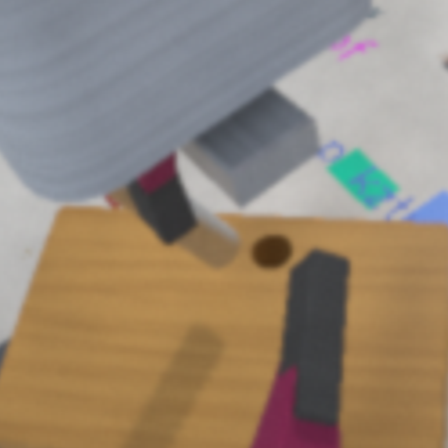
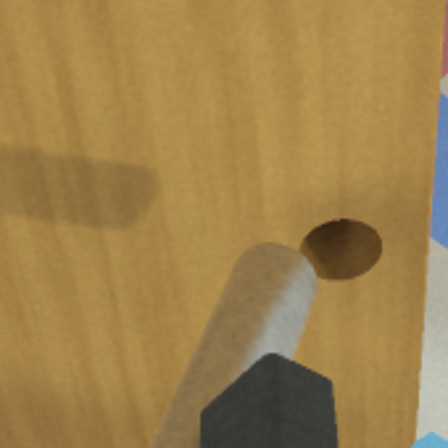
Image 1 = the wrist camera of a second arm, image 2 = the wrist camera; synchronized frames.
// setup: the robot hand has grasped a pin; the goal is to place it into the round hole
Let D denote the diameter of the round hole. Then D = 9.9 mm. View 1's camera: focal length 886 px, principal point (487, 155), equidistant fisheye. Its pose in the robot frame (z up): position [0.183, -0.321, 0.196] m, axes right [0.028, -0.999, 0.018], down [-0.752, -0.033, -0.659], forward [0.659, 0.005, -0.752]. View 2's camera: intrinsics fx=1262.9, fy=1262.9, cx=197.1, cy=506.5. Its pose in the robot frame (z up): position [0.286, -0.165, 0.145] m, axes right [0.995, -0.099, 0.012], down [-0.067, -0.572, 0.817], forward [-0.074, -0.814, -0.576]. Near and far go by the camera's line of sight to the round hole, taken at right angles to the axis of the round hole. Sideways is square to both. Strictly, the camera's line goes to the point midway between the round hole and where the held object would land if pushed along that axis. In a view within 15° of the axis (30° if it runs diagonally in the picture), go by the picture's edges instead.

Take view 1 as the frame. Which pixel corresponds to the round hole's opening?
(271, 251)
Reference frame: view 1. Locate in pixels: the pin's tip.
(220, 247)
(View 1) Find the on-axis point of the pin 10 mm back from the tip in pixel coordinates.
(196, 230)
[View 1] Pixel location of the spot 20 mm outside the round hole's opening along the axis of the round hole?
(255, 196)
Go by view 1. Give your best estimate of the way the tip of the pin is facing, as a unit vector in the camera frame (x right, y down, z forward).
[0.23, 0.44, 0.87]
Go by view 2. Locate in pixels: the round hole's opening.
(340, 250)
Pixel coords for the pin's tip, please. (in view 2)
(274, 282)
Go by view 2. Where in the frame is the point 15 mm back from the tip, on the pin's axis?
(241, 360)
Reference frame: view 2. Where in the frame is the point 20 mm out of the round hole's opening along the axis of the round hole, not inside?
(354, 378)
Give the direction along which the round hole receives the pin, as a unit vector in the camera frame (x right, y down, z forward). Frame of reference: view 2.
[-0.01, -0.82, 0.58]
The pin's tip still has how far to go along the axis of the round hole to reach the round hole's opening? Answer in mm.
12 mm
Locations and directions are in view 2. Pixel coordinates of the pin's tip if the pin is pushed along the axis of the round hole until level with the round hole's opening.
(269, 205)
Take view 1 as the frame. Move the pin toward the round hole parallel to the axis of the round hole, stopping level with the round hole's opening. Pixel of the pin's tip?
(232, 279)
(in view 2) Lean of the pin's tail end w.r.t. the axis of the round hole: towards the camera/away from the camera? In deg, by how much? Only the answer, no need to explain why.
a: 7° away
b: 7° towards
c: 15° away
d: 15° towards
d
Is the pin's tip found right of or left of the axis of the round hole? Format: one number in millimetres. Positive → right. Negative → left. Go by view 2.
-8
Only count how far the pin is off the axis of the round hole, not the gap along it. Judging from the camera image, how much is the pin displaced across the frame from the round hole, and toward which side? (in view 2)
8 mm toward the left
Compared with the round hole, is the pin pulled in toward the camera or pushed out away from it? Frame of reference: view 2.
Pulled in
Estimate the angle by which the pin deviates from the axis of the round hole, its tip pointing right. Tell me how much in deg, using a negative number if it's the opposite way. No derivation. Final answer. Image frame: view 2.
+14
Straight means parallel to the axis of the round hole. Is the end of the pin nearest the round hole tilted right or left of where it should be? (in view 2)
right
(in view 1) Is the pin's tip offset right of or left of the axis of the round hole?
Left
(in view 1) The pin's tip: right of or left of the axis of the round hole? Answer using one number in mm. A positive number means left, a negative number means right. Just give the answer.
+11
